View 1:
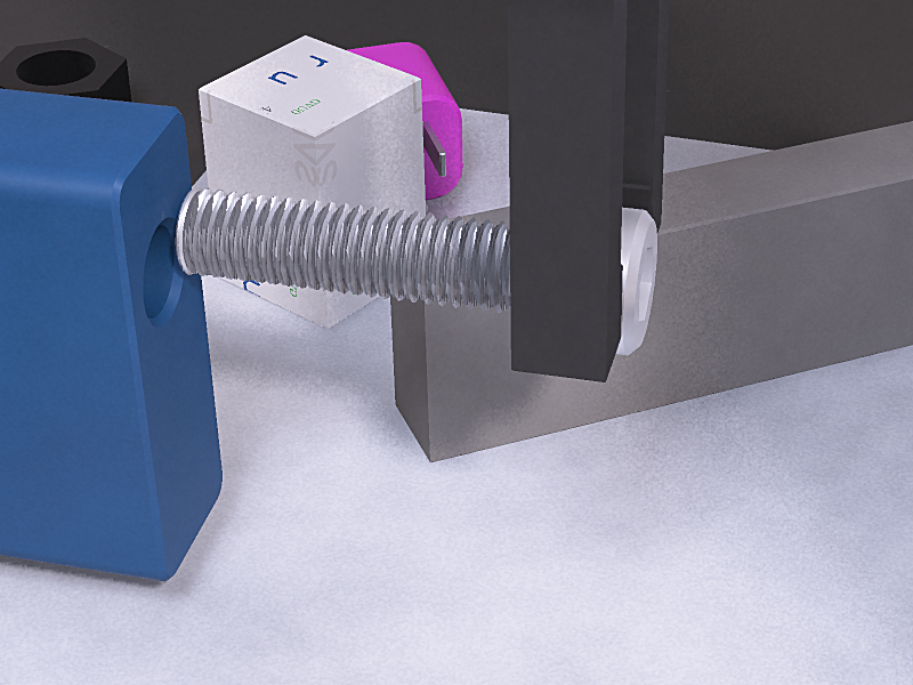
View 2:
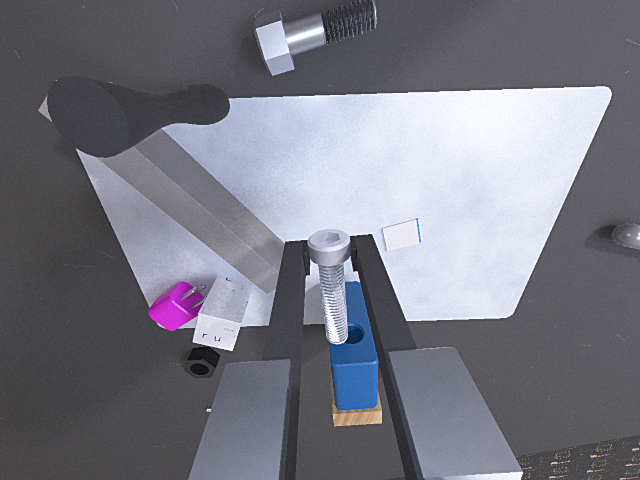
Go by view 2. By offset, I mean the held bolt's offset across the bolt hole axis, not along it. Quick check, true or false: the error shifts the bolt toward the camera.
True

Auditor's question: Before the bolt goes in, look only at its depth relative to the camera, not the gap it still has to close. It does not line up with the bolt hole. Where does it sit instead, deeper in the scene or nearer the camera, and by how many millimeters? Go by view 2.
Nearer the camera, 2.9 mm

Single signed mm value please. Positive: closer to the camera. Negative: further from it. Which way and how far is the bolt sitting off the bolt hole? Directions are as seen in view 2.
2.9

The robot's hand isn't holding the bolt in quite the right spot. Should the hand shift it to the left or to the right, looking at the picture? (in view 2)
It should shift it to the right.

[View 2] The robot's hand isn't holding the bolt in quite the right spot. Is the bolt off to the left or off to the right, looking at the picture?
It's off to the left.

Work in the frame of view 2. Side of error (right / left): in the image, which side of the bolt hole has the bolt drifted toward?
Left
